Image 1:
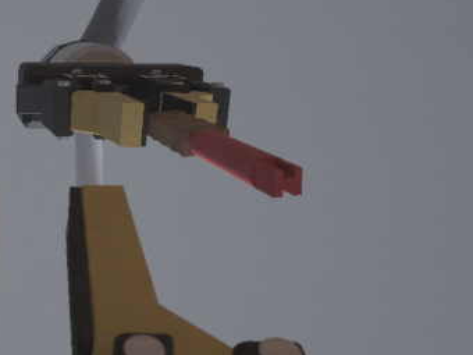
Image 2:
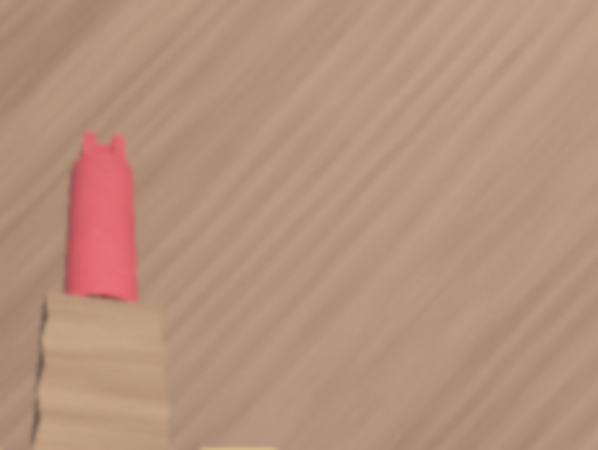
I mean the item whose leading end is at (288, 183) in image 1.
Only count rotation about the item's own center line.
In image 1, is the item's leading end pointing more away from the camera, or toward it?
toward
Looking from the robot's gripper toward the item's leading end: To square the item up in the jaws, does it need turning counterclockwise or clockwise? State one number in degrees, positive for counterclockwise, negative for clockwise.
7
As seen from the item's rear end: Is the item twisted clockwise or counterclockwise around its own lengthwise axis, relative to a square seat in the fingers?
clockwise
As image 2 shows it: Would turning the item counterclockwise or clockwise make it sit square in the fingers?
counterclockwise
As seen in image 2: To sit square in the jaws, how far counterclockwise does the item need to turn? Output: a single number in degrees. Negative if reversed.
7
